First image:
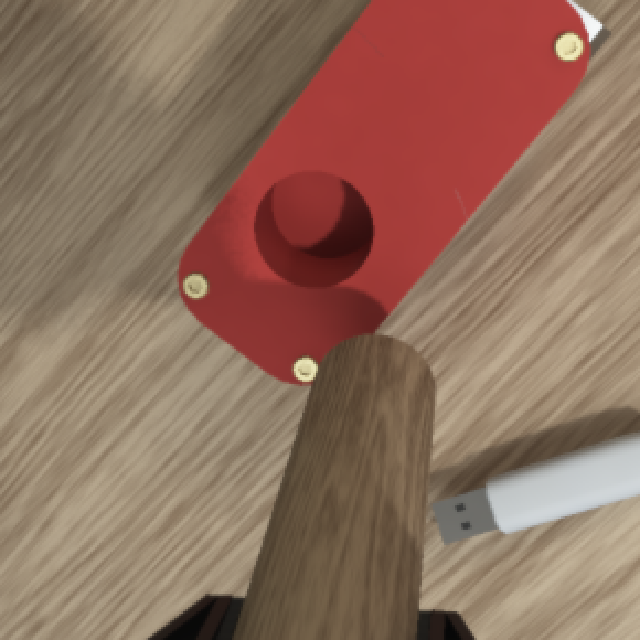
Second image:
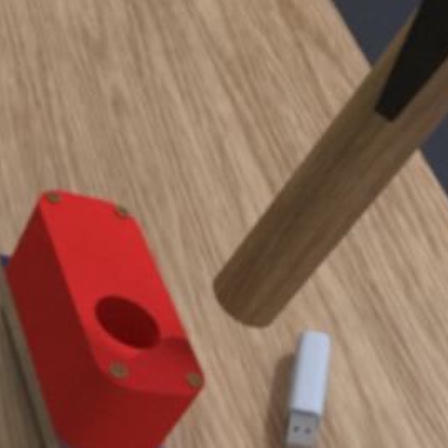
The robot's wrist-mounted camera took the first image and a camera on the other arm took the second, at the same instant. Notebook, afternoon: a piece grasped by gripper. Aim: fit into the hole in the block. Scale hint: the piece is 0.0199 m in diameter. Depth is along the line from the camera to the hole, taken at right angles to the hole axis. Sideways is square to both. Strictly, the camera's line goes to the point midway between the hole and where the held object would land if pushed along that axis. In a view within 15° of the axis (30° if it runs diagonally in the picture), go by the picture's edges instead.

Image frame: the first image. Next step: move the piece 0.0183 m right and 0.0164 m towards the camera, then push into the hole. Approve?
No. That move goes the wrong way. Tilt the piece's back end 3 deg towards the camera, pivoting on its tip. Move the piece 0.0183 m left and 0.0164 m towards the camera. Then guide it straight in.
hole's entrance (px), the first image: (313, 230)
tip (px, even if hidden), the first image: (374, 389)
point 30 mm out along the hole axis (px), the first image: (290, 275)
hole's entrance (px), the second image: (128, 322)
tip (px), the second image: (241, 303)
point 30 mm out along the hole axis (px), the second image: (178, 241)
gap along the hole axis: 0.0209 m
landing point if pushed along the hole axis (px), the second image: (204, 355)
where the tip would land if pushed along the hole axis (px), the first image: (383, 348)
